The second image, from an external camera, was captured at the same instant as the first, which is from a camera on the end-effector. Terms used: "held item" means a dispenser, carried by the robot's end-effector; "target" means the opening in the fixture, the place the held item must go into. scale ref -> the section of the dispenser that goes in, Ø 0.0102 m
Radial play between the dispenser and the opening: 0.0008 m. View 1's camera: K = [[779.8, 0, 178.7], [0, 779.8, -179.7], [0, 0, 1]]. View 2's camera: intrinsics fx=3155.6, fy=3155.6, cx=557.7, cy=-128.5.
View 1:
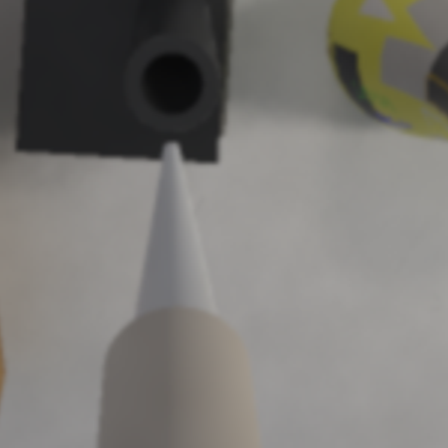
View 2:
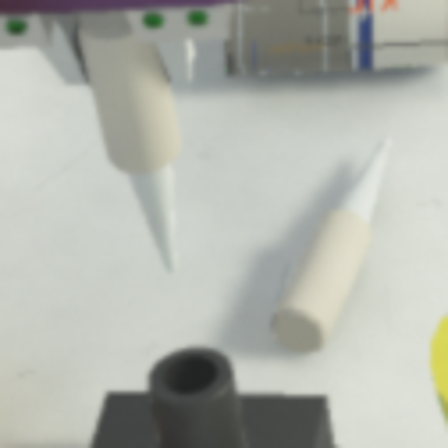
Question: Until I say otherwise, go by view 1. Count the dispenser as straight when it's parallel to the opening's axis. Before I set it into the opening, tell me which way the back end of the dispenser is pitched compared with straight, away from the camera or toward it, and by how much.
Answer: Away from the camera by 10°

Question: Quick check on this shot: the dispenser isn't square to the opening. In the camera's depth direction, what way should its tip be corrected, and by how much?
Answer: Away from the camera, 10°

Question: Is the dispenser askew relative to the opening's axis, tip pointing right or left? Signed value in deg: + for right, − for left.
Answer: -1

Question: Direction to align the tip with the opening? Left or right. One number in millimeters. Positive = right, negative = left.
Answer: 0

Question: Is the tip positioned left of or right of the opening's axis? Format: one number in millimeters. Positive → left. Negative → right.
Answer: 0
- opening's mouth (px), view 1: (172, 83)
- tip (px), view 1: (171, 149)
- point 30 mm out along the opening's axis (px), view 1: (171, 151)
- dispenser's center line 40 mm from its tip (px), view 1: (177, 390)
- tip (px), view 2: (170, 268)
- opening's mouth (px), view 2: (190, 375)
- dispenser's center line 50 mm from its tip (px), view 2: (134, 104)
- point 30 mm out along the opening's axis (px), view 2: (170, 265)
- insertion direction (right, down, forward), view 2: [0.07, 0.83, 0.56]
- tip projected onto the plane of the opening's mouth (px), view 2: (190, 374)
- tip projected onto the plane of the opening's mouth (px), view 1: (172, 83)
